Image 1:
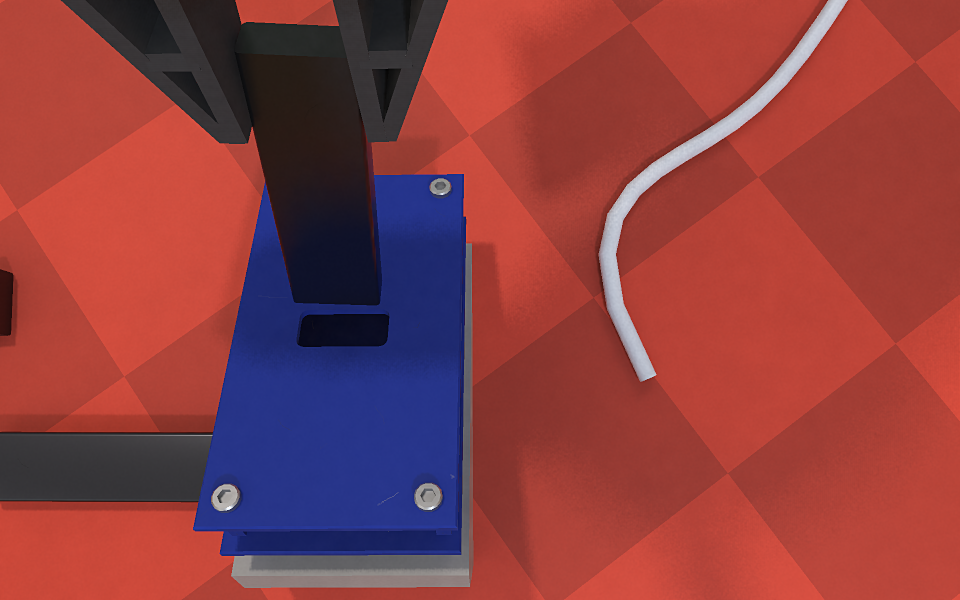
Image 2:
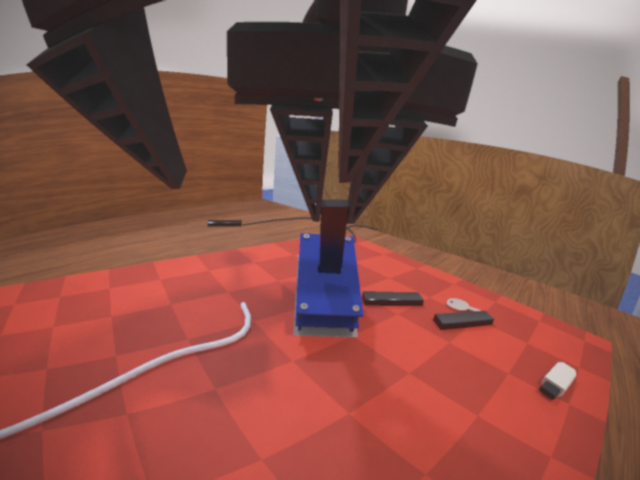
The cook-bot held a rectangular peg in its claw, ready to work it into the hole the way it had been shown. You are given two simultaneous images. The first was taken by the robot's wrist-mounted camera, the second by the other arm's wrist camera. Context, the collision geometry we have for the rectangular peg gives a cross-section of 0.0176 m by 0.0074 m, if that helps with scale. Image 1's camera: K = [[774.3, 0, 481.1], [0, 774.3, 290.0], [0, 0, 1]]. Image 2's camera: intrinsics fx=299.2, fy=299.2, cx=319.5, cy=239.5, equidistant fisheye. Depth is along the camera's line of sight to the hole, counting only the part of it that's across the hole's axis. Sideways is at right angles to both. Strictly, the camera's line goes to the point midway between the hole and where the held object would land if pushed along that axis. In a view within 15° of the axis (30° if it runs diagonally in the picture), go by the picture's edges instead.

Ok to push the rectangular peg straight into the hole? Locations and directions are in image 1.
Not yet. Swing the rectangular peg's rear end 5° left, pivoting on its tip. Shift the rectangular peg 0.0014 m left and 0.0032 m closer to the camera. Then push it straight in.
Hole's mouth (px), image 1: (343, 327)
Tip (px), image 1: (338, 289)
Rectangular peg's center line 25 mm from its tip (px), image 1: (325, 206)
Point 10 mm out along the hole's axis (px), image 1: (335, 302)
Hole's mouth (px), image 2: (329, 269)
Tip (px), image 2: (330, 264)
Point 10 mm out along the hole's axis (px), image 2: (330, 260)
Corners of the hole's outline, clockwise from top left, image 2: (317, 264), (341, 265), (341, 274), (317, 272)
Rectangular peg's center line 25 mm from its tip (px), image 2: (332, 241)
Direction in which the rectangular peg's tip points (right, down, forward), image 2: [-0.02, 0.71, 0.71]
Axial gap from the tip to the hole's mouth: 0.0094 m
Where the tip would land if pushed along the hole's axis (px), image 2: (329, 272)
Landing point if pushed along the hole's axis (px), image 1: (345, 313)
